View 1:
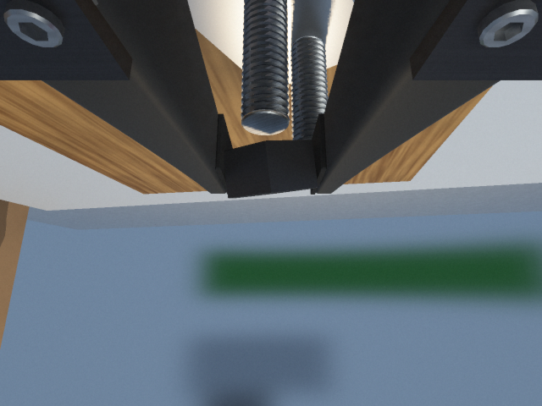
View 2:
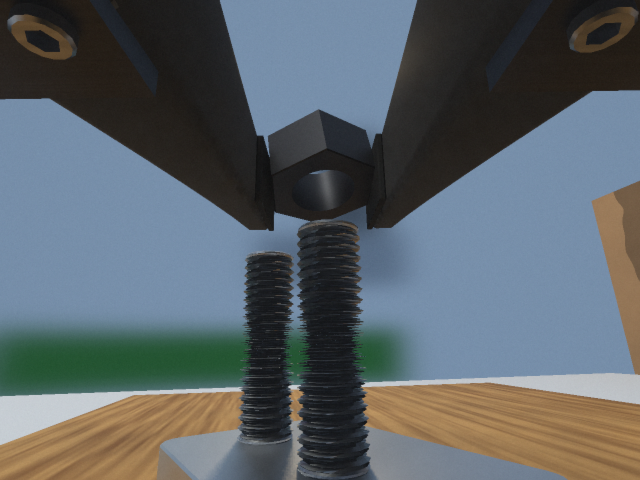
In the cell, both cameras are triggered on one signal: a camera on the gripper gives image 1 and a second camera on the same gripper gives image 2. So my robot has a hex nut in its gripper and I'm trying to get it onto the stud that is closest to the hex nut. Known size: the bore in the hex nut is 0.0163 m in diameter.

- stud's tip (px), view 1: (265,125)
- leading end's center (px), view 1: (268,149)
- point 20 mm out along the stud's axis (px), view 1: (264,184)
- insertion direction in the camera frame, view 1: [0.00, -0.97, 0.25]
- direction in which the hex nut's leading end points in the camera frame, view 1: [-0.12, -0.99, -0.01]
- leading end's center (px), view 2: (323,191)
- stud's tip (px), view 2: (328,228)
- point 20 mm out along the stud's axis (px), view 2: (326,158)
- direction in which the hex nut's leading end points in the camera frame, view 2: [0.14, 0.84, -0.53]
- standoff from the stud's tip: 9.3 mm
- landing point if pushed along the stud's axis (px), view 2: (324,226)
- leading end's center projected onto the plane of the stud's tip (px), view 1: (268,121)
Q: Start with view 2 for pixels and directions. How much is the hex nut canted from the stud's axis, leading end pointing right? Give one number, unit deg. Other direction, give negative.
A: +7
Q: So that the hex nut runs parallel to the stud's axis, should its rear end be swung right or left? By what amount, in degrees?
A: right, 7°
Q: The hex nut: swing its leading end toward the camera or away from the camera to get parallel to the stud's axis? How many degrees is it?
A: away, 15°
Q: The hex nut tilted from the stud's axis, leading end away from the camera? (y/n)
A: no
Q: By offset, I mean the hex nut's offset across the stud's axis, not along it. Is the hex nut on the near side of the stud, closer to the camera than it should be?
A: Yes
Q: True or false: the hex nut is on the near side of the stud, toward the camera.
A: True
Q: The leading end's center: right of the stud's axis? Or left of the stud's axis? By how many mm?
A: left, 1.0 mm
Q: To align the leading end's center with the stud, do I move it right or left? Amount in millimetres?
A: right, 1.0 mm
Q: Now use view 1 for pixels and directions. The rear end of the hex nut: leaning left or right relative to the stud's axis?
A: right
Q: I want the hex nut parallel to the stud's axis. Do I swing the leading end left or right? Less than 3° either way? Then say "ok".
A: right
